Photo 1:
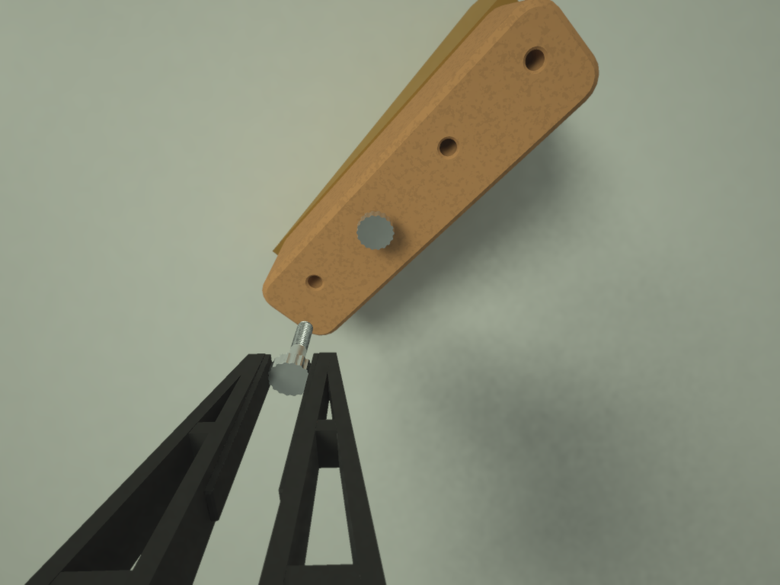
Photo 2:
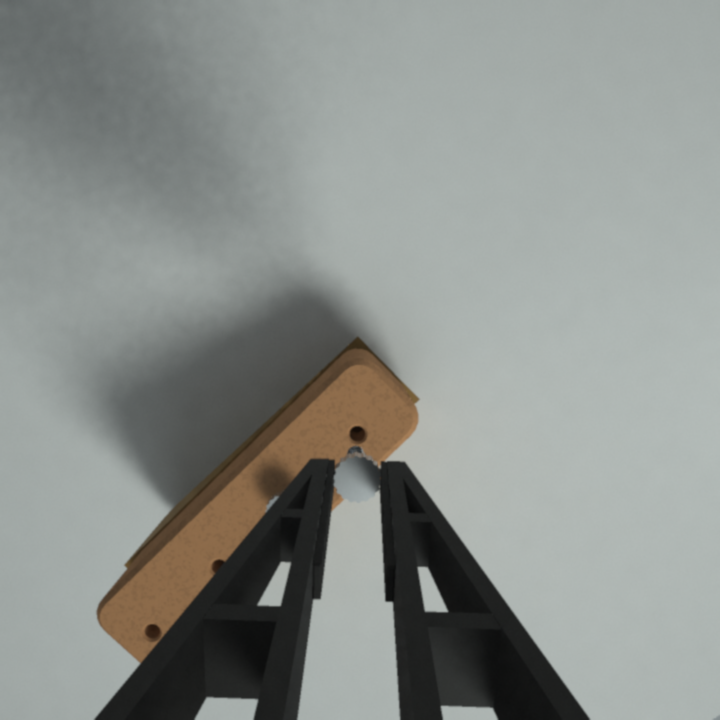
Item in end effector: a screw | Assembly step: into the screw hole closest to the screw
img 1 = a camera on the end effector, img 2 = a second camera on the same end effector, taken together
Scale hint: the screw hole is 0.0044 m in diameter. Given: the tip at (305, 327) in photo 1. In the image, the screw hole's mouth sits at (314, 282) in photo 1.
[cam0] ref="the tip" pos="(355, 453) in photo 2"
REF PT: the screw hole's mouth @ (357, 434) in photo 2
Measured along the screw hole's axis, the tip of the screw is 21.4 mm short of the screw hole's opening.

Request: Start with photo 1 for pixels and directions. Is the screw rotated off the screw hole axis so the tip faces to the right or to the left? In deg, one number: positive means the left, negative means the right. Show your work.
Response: Tip at (305, 327)
10 mm back along its center line: (297, 352)
If it were straight, that would be at (298, 352)
The difference has a component of 0.3 px to the left
At about 4.37 px/mm, that's 0.3 / 4.37 = 0.1 mm
Its back end leans asin(0.1 / 10) = 1° that way, so its tip points to the right
=> -1
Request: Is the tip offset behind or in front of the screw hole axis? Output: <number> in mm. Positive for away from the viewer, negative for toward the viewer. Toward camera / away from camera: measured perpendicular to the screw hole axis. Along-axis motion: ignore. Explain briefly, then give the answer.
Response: Photo 1: tip at (305, 327), screw hole at (314, 282)
Photo 2: tip at (355, 453), screw hole at (357, 434)
Let g be the gap along the axis, d the offset away from photo 1's camera, and s the offset to the right in photo 1
s ≈ 0.9 mm
In photo 1 it looks 11.3 mm out along the axis: 0.52 g + 0.85 d - 0.01 s = 11.3
In photo 2 it looks 4.4 mm out along the axis: 0.23 g - 0.89 d - 0.4 s = 4.4
Solving: g = 21.4 mm, d = 0.2 mm
=> 0.2
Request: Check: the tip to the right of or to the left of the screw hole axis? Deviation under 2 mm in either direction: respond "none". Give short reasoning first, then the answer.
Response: Tip at (305, 327), screw hole at (314, 282)
Gap along the axis ≈ 21.4 mm
Pushed straight in, it lands at (317, 284)
Its miss has a component of 3.0 px to the right
Scale that way ≈ 3.44 px/mm
Offset = 3.0 / 3.44 = 0.9 mm
=> none
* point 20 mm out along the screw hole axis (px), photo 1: (303, 322)
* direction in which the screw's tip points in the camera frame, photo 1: [0.01, -0.51, 0.86]
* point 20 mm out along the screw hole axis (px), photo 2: (358, 454)
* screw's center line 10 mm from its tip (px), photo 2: (356, 466)
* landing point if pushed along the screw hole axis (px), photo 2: (354, 432)
